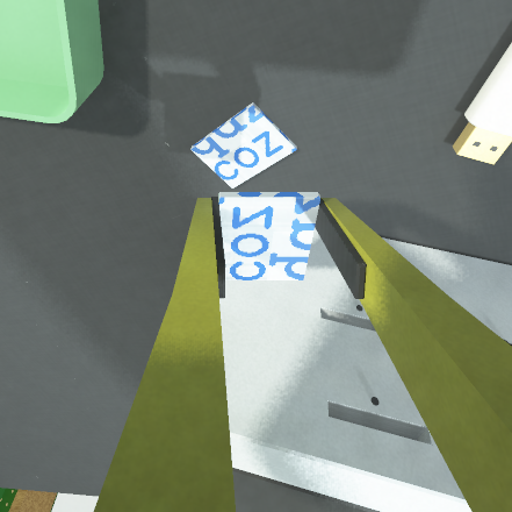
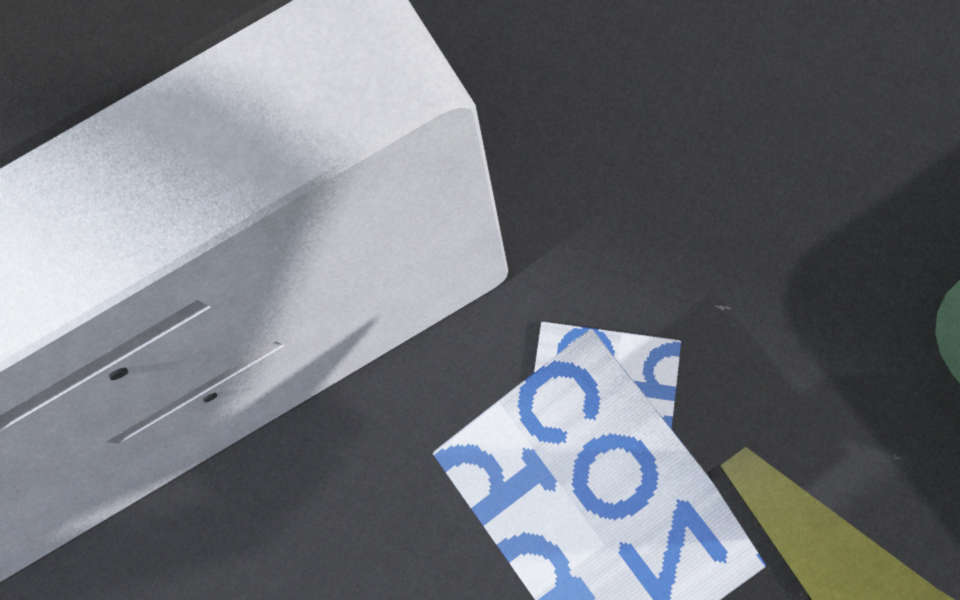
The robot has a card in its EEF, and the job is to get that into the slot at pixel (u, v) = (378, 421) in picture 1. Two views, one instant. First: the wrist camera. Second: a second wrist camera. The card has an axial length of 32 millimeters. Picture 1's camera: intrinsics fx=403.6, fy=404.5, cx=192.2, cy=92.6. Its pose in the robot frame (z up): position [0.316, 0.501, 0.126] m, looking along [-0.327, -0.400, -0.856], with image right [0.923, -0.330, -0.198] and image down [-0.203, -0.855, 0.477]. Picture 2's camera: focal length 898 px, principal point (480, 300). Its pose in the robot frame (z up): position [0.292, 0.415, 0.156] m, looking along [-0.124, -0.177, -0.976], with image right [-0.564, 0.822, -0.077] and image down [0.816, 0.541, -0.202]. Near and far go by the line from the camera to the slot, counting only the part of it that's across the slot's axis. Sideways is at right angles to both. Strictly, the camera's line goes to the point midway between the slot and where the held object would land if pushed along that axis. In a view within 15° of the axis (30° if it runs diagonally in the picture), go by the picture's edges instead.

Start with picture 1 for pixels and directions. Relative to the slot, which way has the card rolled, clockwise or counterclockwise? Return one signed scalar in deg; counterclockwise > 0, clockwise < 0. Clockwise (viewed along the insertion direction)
11
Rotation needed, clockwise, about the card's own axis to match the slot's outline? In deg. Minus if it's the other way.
11
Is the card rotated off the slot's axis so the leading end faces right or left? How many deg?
Right, 4°
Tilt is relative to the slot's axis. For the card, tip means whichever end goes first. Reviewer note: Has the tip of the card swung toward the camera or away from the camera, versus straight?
The tip has swung 4° away from the camera.
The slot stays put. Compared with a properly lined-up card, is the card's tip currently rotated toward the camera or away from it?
The tip is rotated 4° away from the camera.
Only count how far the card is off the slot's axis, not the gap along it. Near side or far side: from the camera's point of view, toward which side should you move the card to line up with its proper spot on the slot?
Near side
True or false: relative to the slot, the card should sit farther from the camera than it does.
False
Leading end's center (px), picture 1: (259, 277)
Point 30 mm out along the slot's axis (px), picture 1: (421, 360)
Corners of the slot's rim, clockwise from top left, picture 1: (327, 400), (427, 427), (432, 445), (328, 416)
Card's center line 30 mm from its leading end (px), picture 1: (268, 200)
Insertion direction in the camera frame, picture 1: [-0.09, 0.86, 0.50]
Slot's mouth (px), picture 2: (96, 366)
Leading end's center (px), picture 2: (512, 391)
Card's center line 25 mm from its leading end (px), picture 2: (644, 569)
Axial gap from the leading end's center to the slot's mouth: 22.5 mm
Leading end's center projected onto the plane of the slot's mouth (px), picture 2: (418, 235)
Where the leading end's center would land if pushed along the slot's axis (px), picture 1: (246, 323)
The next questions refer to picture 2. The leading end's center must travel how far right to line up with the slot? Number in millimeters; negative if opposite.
-38.3
